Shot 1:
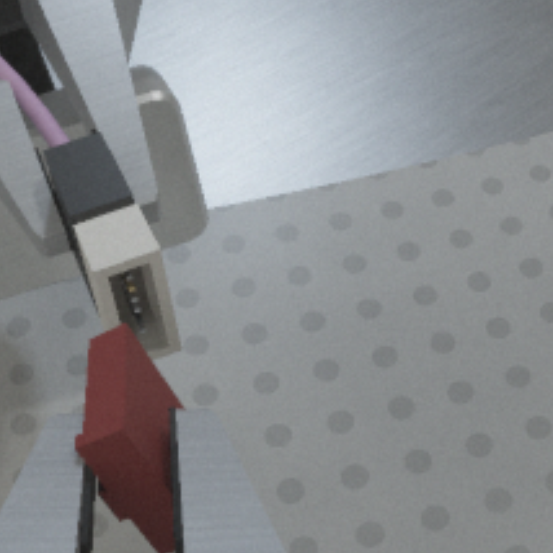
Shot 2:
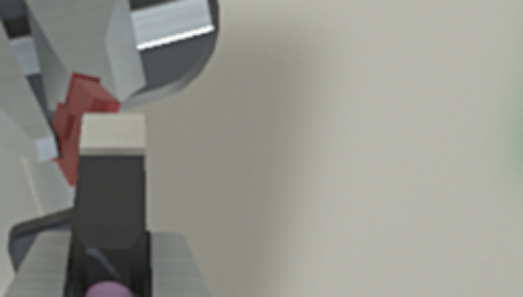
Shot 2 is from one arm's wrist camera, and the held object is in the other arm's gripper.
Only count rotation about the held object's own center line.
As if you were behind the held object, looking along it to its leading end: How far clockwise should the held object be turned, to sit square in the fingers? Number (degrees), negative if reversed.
27
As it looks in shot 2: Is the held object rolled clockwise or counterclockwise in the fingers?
clockwise
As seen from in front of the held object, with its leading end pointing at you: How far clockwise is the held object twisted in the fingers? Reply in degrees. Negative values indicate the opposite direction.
27
